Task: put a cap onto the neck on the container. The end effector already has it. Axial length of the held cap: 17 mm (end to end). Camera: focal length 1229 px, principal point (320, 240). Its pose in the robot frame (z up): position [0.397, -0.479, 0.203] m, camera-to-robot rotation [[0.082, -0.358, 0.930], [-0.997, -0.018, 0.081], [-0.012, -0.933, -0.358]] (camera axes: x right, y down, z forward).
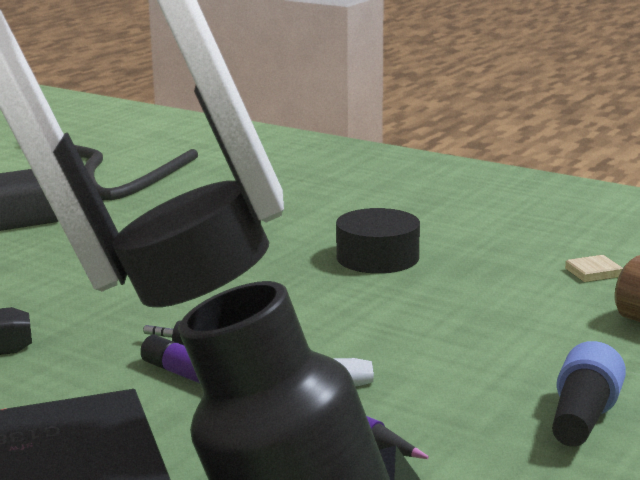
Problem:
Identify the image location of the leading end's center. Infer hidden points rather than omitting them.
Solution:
(205, 271)

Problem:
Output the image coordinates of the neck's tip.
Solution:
(231, 307)

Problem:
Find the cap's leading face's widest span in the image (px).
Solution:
141 px

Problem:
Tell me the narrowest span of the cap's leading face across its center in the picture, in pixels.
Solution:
41 px

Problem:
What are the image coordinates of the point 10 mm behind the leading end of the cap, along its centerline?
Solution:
(189, 237)

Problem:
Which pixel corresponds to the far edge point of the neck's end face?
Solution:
(224, 290)

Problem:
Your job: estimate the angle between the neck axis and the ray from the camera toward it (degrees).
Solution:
70°

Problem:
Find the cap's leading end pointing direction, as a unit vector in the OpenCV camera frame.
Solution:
[0.39, 0.87, 0.31]

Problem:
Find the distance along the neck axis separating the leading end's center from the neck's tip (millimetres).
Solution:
12.6 mm

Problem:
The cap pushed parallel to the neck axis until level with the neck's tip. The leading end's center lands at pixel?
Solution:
(222, 313)

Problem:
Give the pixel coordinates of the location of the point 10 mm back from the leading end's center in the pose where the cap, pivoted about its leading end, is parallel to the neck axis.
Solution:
(191, 236)

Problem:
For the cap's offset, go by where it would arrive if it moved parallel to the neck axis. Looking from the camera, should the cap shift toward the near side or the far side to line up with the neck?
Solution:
Far side

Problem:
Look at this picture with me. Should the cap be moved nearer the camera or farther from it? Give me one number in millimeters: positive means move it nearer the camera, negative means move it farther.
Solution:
-1.6 mm

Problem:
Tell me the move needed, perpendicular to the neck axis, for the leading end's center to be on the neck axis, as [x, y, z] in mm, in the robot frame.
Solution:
[2.4, -2.1, 0.7]

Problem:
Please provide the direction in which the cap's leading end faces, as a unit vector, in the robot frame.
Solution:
[0.01, -0.38, -0.93]

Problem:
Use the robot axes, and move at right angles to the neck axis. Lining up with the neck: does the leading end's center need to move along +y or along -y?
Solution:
-y

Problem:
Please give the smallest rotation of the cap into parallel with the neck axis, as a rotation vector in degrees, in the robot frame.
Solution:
[4, 0, 0]

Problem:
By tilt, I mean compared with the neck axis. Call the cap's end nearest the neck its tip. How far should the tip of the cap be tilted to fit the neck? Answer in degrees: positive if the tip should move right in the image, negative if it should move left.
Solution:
-4°

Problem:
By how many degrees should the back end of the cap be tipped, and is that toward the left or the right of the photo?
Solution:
4°, toward the right.

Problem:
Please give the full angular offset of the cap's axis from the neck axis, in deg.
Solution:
4°
